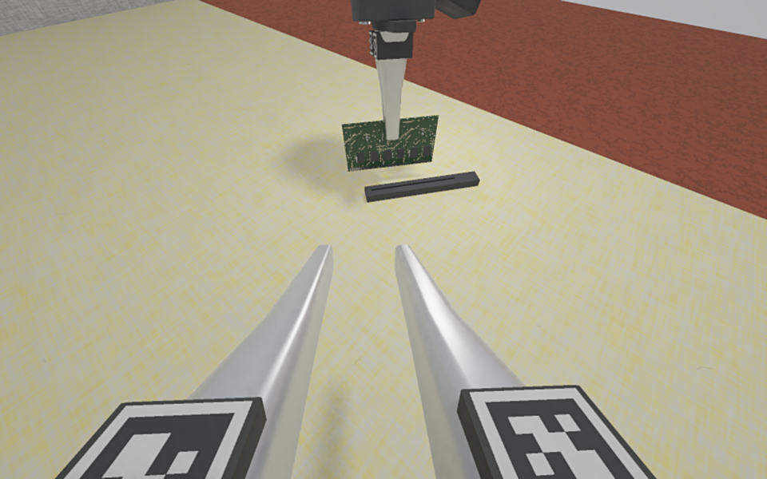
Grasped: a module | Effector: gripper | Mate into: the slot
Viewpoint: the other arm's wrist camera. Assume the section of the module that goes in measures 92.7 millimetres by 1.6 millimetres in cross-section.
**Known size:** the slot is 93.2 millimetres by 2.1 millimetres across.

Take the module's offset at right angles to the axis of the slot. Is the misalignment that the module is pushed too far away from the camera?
Yes
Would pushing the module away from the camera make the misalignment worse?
Yes
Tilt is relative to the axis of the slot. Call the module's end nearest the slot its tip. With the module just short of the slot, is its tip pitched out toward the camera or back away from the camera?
Out toward the camera
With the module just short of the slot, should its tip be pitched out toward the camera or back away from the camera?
Back away from the camera
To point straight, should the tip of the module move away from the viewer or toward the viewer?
away
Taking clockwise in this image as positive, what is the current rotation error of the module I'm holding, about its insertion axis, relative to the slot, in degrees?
+3°
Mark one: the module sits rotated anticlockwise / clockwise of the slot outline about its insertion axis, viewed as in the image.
clockwise
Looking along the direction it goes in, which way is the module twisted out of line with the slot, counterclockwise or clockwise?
It's twisted 3° clockwise out of line.
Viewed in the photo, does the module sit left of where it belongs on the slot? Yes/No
Yes
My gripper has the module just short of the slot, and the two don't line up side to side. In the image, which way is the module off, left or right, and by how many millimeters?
Left, 26.8 mm
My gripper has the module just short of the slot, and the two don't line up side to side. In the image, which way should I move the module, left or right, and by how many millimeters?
Right, 26.8 mm
